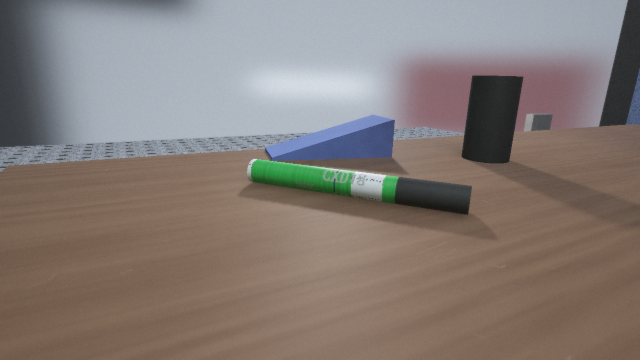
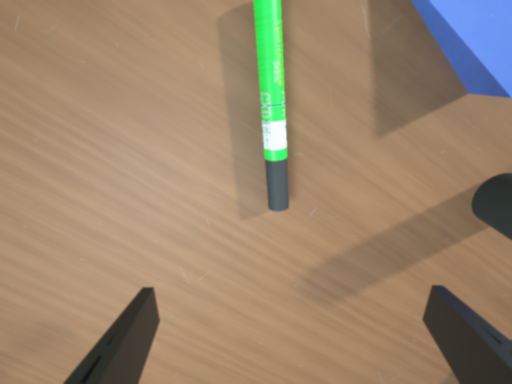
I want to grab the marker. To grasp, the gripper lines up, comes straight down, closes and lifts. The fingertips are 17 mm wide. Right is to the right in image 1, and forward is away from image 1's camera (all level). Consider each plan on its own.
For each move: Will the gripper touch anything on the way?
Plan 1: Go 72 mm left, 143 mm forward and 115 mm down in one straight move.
Yes.
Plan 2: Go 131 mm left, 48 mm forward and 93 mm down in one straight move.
No.
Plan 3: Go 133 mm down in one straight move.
Yes.
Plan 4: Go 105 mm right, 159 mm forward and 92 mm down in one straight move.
Yes.
